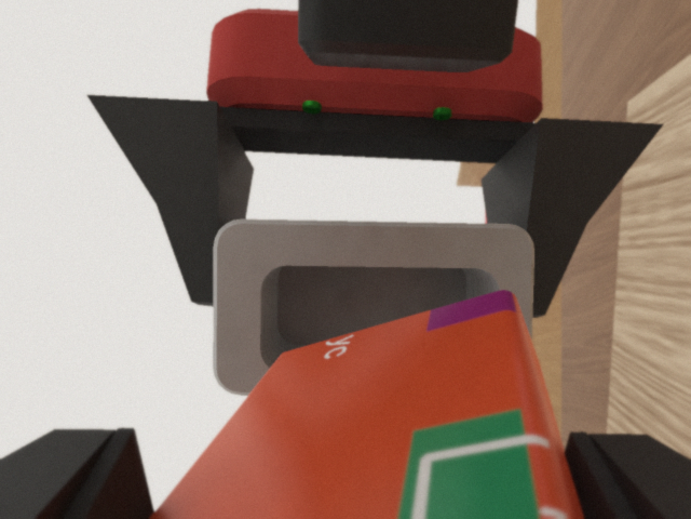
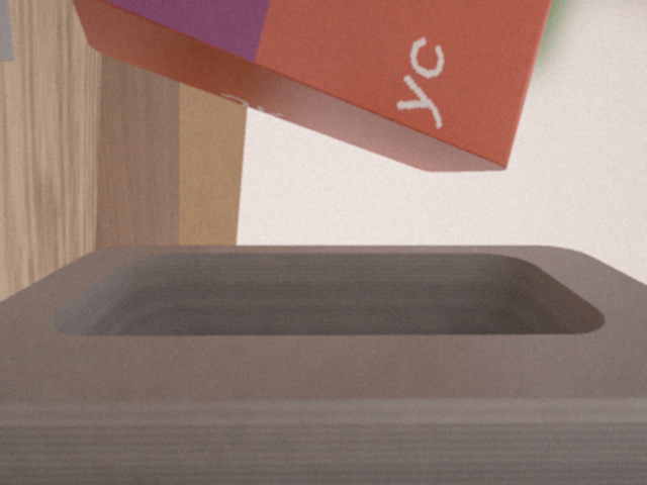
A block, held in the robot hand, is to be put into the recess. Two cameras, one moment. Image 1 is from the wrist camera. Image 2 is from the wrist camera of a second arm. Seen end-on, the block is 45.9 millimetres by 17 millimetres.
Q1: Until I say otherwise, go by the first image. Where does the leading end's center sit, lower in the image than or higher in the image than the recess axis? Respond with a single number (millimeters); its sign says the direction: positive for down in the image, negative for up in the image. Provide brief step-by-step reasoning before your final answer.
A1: Leading end at [401, 364], recess at [380, 321]
Gap along the axis ≈ 18.6 mm
Pushed straight in, it lands at [390, 341]
Its miss has a component of 20.3 px down in the image
Scale that way ≈ 4.49 px/mm
Offset = 20.3 / 4.49 = 4.5 mm
Answer: +4.5

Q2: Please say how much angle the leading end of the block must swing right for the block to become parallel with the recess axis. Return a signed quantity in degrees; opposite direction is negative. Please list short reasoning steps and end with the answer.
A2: Leading end at [401, 364]
30 mm back along its center line: [367, 485]
If it were straight, that would be at [433, 434]
The difference has a component of 64.2 px left
At about 8.3 px/mm, that's 64.2 / 8.3 = 7.7 mm
Its rear end leans asin(7.7 / 30) = 15° that way, so its leading end points right
Answer: -15

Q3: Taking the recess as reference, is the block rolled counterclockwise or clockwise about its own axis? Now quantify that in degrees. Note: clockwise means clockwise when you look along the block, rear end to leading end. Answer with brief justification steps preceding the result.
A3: Across its leading end, its midline runs from [292, 392] to [528, 331]
Matched to the recess, that would run from [282, 351] to [534, 378]
So it's rolled about 22° counterclockwise
Answer: counterclockwise, 22°

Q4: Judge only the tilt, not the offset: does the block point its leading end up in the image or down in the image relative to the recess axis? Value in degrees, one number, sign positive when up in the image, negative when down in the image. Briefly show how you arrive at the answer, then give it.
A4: Leading end at [401, 364]
30 mm back along its center line: [367, 485]
If it were straight, that would be at [433, 434]
The difference has a component of 56.7 px down in the image
At about 8.2 px/mm, that's 56.7 / 8.2 = 6.9 mm
Its rear end leans asin(6.9 / 30) = 13° that way, so its leading end points up in the image
Answer: +13

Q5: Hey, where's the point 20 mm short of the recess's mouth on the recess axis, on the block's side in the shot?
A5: [390, 341]

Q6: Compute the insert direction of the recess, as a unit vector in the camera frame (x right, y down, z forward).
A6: [-0.04, -0.04, 1.00]

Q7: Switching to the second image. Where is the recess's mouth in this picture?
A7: [330, 284]

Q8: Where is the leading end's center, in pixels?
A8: [311, 113]

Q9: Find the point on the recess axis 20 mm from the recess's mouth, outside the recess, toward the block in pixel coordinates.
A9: [331, 98]

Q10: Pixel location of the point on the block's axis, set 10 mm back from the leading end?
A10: [333, 25]

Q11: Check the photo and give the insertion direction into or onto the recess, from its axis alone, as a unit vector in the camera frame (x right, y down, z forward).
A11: [-0.01, 0.97, 0.26]

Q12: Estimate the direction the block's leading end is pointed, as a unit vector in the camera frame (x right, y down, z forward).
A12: [-0.25, 0.97, 0.01]

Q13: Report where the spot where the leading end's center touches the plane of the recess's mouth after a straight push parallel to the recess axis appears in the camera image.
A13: [312, 271]
